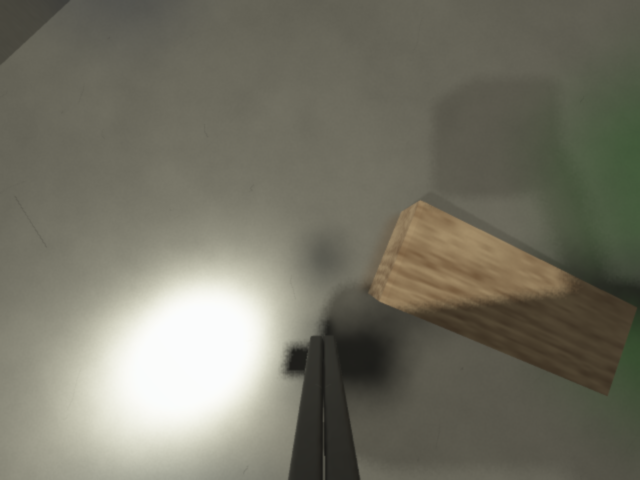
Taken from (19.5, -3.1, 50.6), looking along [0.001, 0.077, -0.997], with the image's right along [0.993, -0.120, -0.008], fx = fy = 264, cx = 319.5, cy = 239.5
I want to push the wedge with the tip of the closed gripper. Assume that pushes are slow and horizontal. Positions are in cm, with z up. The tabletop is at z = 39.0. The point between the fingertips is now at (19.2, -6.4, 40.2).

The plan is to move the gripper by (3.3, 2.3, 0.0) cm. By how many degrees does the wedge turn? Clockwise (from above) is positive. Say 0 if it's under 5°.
14

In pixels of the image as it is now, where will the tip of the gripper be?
(400, 276)
